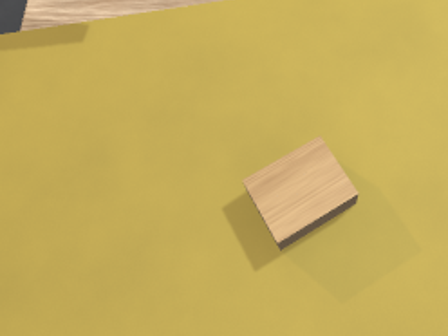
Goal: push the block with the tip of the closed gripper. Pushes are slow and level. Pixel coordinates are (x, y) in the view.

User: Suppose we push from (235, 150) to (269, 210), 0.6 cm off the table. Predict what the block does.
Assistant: It slides, and turns counterclockwise by about 35° (seen from above).
